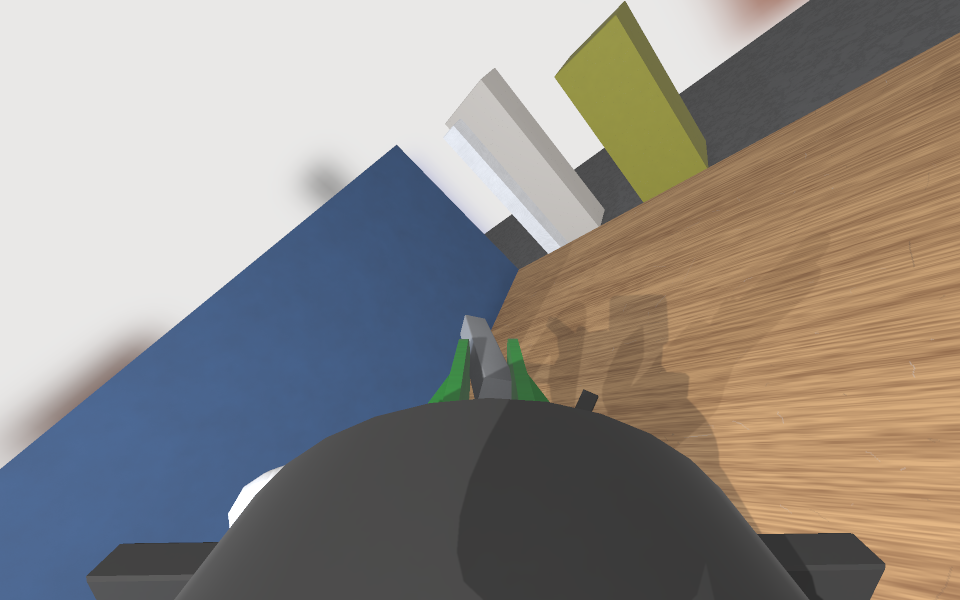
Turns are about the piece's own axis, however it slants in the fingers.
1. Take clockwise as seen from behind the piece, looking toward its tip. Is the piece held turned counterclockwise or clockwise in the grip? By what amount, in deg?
Clockwise, 15°
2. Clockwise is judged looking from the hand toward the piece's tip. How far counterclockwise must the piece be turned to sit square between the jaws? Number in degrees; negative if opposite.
15
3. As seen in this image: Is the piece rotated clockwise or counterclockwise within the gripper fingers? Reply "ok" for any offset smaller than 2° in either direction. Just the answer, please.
Clockwise
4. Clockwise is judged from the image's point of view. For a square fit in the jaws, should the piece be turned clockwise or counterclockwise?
Counterclockwise
